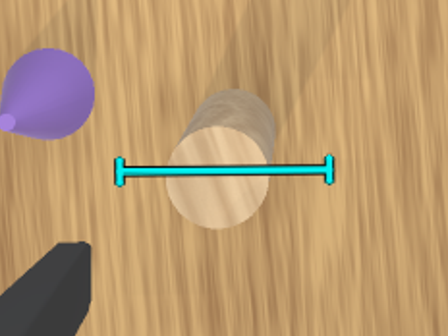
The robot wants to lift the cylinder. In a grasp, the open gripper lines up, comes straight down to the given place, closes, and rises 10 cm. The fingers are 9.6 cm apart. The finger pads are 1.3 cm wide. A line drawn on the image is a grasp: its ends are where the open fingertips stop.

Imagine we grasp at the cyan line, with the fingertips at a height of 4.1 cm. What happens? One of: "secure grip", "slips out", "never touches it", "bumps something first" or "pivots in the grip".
secure grip
